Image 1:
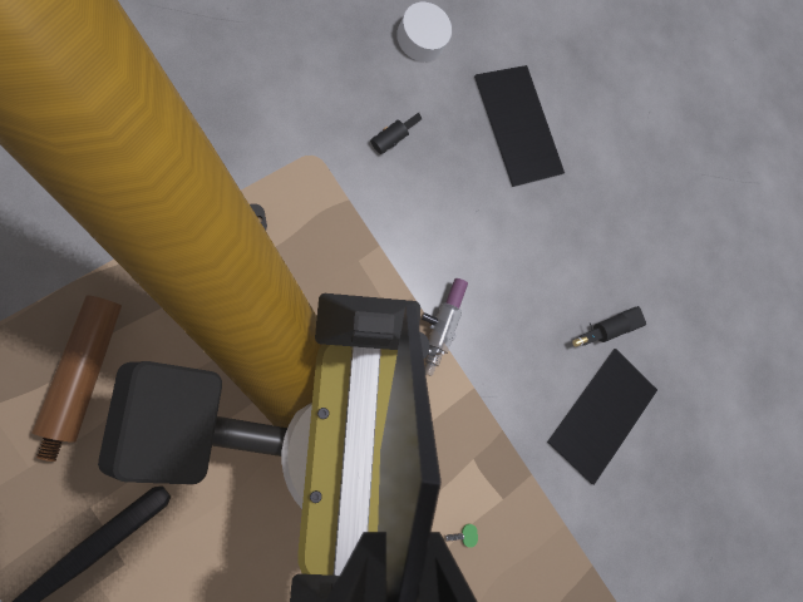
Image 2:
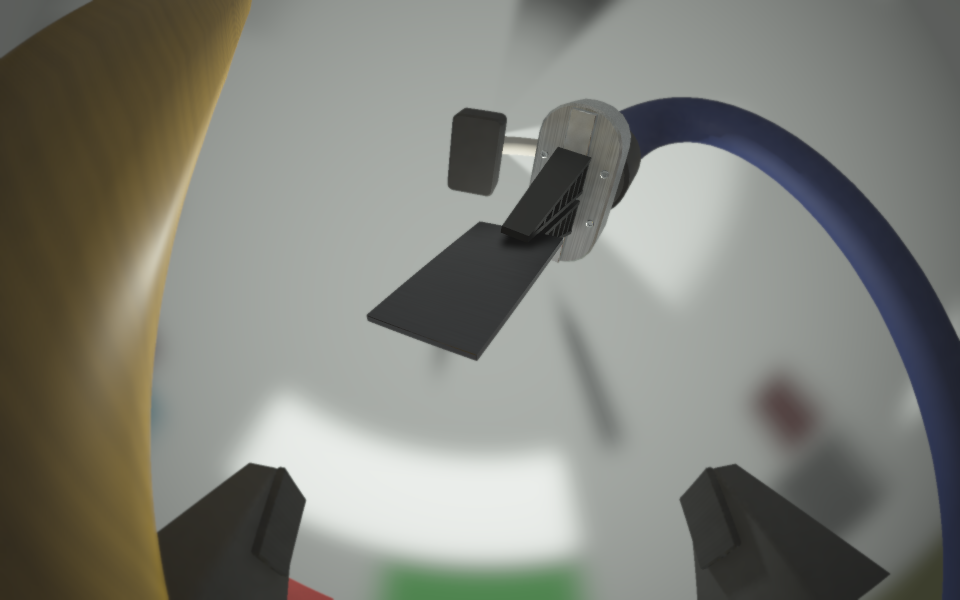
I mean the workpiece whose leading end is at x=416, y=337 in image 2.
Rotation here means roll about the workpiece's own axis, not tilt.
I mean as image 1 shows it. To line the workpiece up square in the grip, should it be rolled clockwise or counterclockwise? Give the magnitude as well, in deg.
counterclockwise, 9 degrees
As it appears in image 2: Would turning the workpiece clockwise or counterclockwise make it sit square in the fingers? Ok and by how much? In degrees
clockwise, 9 degrees
